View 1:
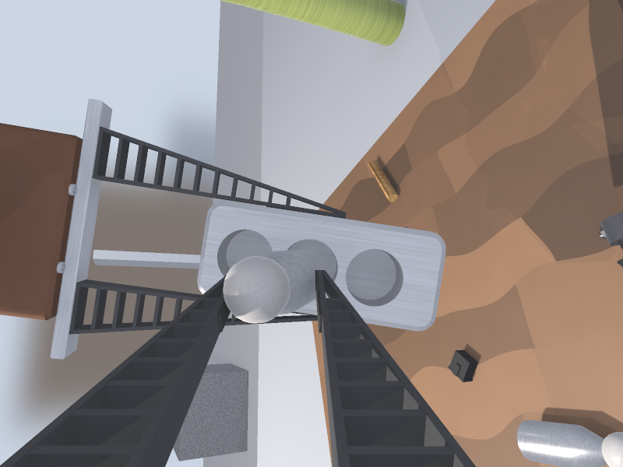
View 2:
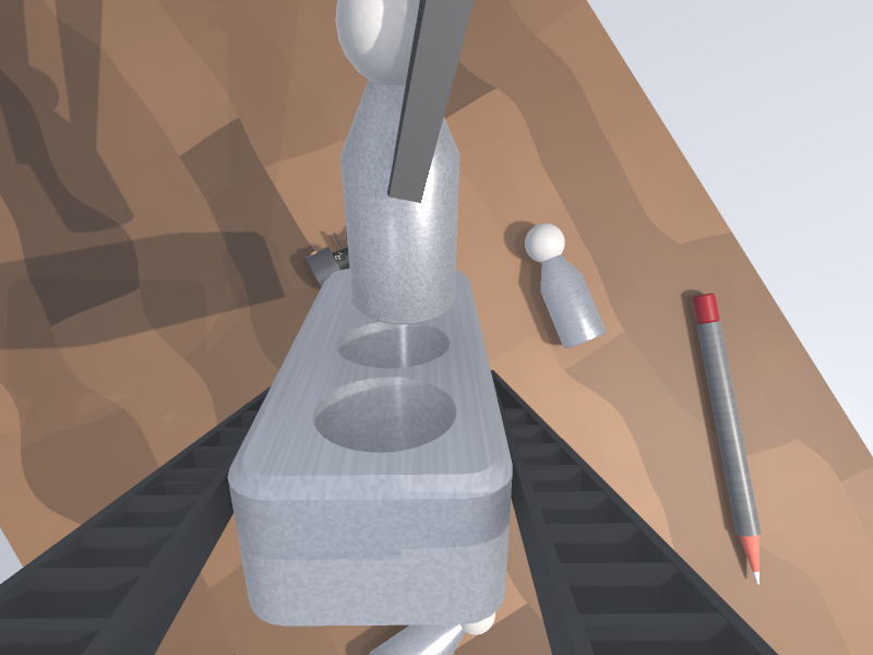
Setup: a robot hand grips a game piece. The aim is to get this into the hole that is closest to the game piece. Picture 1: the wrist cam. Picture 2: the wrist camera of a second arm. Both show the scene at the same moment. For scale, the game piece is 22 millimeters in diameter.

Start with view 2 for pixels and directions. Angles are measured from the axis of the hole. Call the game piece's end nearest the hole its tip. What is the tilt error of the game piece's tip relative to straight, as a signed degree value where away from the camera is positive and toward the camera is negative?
+13°
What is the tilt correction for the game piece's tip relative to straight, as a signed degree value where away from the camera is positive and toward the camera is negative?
-13°
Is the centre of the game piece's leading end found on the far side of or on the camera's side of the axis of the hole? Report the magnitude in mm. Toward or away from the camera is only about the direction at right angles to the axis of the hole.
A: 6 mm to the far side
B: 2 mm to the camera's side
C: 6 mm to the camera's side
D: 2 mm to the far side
B
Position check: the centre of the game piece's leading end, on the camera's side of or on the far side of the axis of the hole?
camera's side
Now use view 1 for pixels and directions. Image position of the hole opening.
(309, 267)
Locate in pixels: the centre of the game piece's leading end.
(303, 275)
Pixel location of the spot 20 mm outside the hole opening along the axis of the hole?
(307, 271)
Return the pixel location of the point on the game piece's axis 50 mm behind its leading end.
(260, 288)
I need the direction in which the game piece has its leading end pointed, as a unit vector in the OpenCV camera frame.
[0.26, 0.03, 0.97]
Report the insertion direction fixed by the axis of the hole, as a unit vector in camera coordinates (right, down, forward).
[0.04, 0.00, 1.00]
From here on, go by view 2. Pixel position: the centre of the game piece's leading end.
(403, 296)
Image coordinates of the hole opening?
(393, 342)
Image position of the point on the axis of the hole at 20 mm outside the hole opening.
(390, 257)
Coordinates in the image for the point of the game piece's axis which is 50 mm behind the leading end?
(397, 41)
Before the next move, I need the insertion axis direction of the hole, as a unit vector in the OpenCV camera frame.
[0.01, 0.92, 0.39]
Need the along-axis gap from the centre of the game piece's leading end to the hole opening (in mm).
12 mm
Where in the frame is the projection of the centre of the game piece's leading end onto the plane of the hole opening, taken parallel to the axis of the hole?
(405, 345)
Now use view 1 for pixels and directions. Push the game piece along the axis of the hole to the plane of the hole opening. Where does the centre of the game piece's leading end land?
(304, 272)
